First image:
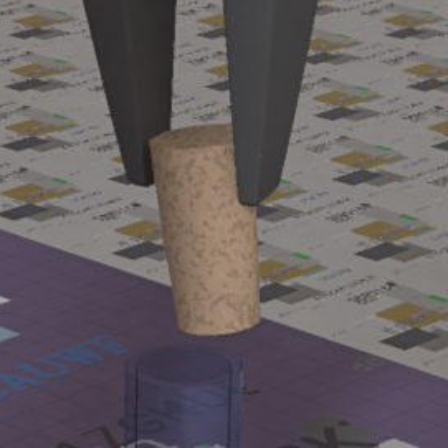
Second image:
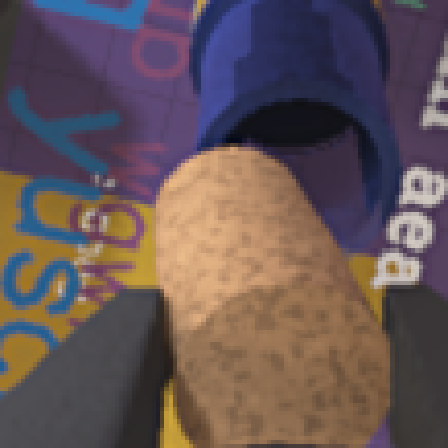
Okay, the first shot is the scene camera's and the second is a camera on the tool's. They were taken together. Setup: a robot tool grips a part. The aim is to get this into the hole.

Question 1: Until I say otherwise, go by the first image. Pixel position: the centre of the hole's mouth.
[183, 365]

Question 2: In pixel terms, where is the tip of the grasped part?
[219, 322]

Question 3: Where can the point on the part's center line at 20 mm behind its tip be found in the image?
[210, 239]

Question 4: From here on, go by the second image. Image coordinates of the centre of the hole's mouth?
[297, 178]

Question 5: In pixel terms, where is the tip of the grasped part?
[229, 217]

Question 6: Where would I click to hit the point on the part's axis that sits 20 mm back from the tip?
[251, 284]

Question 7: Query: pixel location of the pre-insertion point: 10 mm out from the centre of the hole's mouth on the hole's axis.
[299, 207]

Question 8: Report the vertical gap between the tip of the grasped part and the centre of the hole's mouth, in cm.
1.24

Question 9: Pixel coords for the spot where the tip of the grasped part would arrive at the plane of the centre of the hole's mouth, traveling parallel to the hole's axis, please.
[230, 181]

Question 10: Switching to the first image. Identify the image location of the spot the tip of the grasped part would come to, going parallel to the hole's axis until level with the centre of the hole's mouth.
[218, 371]

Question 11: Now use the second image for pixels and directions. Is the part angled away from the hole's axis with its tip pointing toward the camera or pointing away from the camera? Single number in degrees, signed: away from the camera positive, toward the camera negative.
0

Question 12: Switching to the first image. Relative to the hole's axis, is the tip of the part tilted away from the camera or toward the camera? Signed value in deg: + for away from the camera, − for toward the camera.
-4
